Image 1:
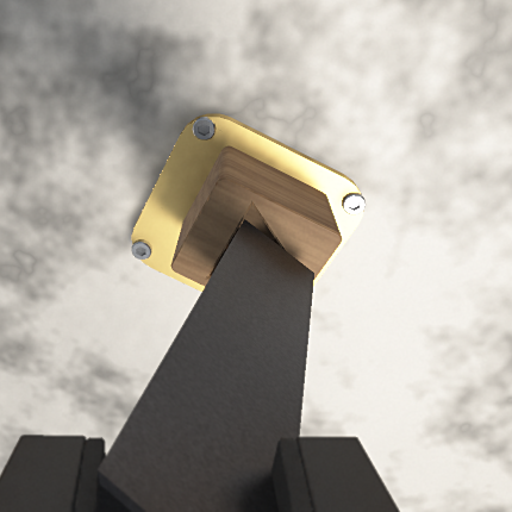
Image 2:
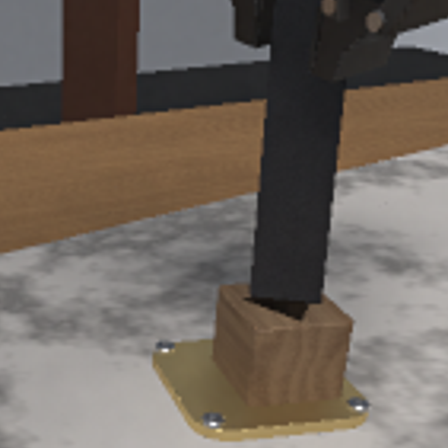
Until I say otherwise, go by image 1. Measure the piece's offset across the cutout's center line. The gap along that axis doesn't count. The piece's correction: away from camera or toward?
Toward the camera.
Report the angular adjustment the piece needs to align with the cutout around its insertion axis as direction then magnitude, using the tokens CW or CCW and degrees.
CW 22
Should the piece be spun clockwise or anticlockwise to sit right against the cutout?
clockwise
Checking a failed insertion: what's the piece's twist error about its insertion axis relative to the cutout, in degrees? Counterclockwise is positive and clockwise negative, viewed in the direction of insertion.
22°
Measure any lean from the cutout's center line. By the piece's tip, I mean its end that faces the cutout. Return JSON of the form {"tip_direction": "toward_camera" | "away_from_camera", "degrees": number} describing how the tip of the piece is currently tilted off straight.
{"tip_direction": "away_from_camera", "degrees": 10}
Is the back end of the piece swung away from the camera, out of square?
No
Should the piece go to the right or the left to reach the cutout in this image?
The left
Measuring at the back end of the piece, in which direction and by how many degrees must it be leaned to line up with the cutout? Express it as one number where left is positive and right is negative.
-9°
